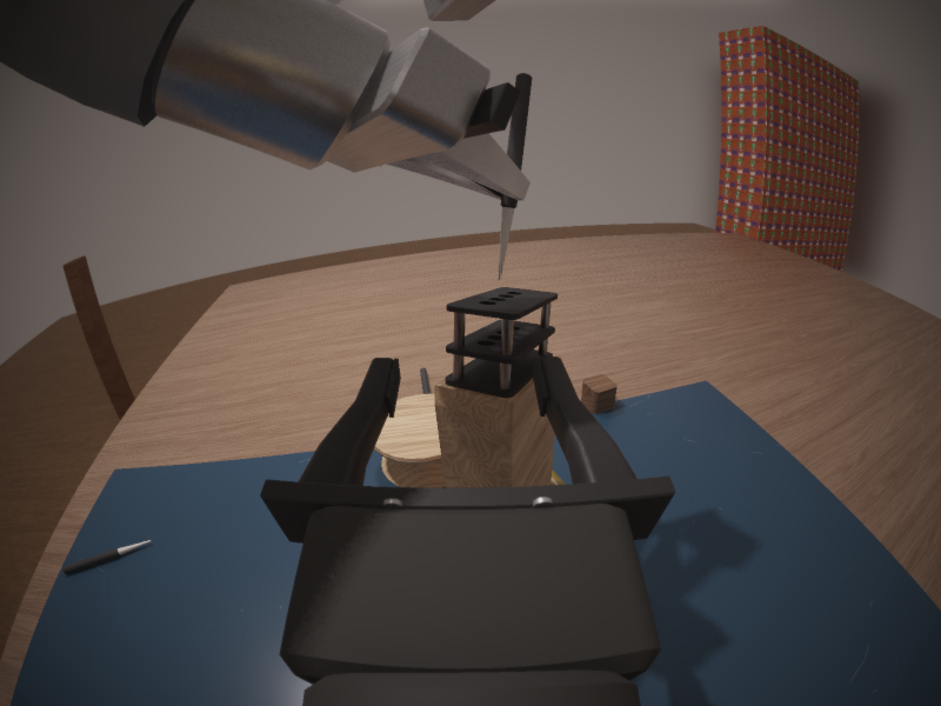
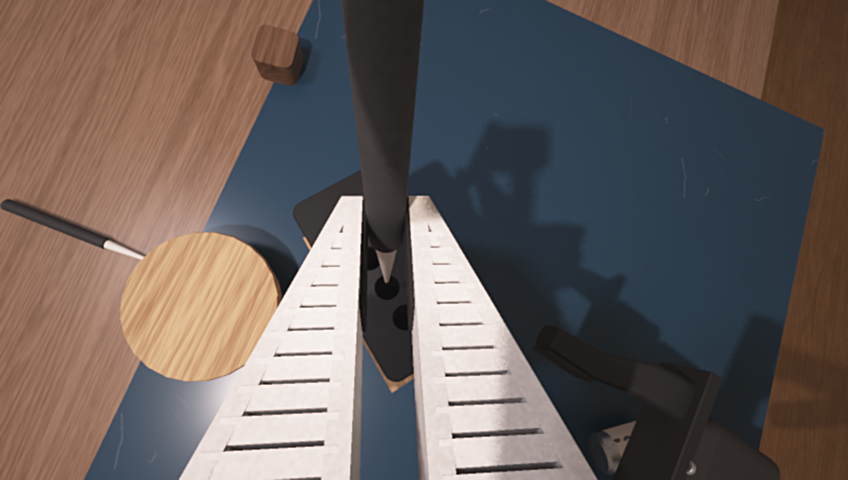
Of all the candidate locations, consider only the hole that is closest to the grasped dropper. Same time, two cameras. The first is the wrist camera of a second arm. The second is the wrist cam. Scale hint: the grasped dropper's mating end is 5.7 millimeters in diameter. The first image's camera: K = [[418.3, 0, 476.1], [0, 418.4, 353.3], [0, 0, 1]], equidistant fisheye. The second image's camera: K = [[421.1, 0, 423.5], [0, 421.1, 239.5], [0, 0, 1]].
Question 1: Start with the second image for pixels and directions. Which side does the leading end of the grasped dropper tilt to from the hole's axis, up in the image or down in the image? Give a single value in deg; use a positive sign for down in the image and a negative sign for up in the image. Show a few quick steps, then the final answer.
Leading end at [386, 280]
50 mm back along its center line: [385, 207]
If it were straight, that would be at [376, 227]
The difference has a component of 20.2 px up in the image
At about 5.1 px/mm, that's 20.2 / 5.1 = 4.0 mm
Its back end leans asin(4.0 / 50) = 5° that way, so its leading end points down in the image
So: 5
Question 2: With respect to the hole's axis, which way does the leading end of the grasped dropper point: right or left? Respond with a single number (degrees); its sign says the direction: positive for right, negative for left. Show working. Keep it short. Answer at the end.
Leading end at [386, 280]
50 mm back along its center line: [385, 207]
If it were straight, that would be at [376, 227]
The difference has a component of 8.2 px right
At about 5.43 px/mm, that's 8.2 / 5.43 = 1.5 mm
Its back end leans asin(1.5 / 50) = 2° that way, so its leading end points left
So: -2
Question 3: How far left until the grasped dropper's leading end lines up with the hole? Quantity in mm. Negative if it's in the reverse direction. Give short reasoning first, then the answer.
Leading end at [386, 280], hole at [387, 287]
Gap along the axis ≈ 9.1 mm
Pushed straight in, it lands at [387, 286]
Its miss has a component of 0.8 px right
Scale that way ≈ 3.16 px/mm
Offset = 0.8 / 3.16 = 0.3 mm
So: 0.3
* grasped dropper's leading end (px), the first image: [499, 280]
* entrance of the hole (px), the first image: [497, 299]
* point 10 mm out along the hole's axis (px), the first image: [498, 278]
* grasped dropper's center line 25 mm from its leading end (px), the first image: [506, 227]
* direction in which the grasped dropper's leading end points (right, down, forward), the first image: [-0.12, 0.95, 0.29]
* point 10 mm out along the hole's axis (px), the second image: [385, 281]
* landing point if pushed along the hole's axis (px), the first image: [498, 299]
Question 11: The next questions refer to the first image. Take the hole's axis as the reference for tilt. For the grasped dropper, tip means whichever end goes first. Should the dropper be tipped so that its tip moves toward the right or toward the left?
Its tip should move toward the right.
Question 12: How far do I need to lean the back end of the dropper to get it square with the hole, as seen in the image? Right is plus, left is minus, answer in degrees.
-5°
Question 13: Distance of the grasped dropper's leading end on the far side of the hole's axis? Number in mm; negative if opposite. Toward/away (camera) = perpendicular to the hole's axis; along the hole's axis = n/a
0.0
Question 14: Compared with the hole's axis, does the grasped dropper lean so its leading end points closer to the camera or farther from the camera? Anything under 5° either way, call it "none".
none
